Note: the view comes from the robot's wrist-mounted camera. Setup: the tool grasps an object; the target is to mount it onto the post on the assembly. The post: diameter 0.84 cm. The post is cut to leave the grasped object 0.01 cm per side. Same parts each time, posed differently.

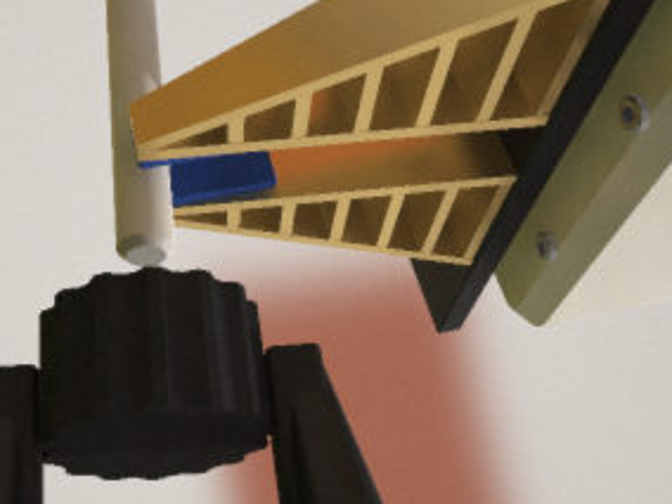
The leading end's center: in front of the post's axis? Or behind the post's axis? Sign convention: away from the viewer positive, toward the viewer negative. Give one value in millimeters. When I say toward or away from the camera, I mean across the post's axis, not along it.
0.0
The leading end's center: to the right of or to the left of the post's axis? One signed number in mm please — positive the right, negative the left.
0.0

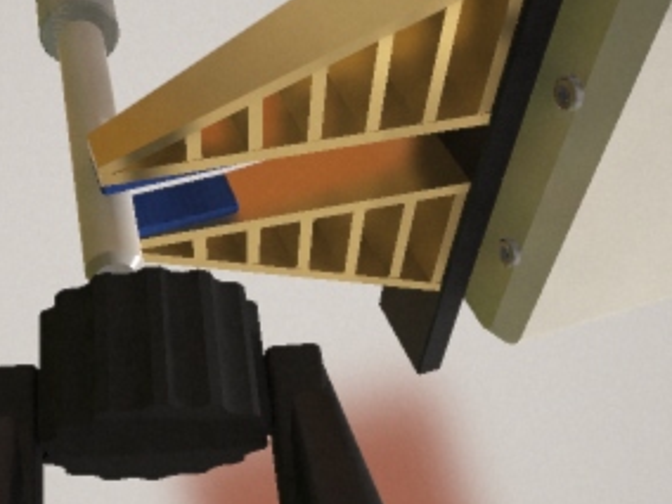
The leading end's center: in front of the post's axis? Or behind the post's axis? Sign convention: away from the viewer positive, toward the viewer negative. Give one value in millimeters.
0.1
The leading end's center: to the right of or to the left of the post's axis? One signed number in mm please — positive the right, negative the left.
3.7
